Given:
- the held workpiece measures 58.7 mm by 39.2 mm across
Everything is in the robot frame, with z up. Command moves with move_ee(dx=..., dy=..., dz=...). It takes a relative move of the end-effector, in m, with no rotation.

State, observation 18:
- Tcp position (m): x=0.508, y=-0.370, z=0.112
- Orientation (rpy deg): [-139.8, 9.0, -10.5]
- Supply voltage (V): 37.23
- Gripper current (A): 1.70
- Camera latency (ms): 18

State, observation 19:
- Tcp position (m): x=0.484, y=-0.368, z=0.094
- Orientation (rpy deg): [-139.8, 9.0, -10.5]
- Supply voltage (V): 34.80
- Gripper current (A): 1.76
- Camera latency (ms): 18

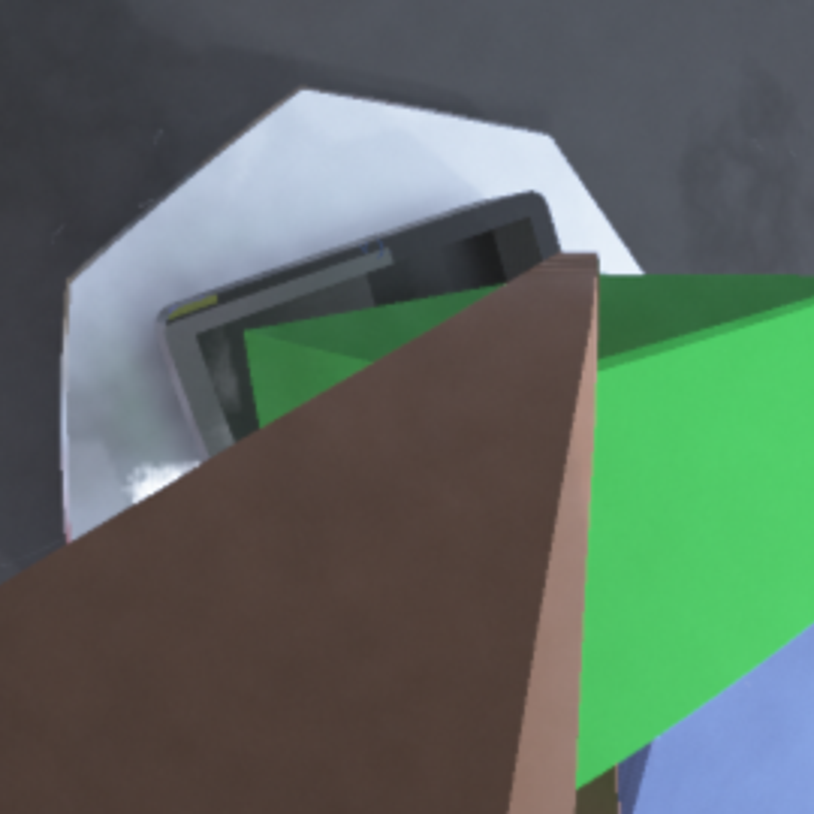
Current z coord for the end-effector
0.094 m
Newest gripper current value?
1.76 A
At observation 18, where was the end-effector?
x=0.508, y=-0.370, z=0.112
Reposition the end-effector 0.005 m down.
move_ee(dx=0.000, dy=0.000, dz=-0.005)
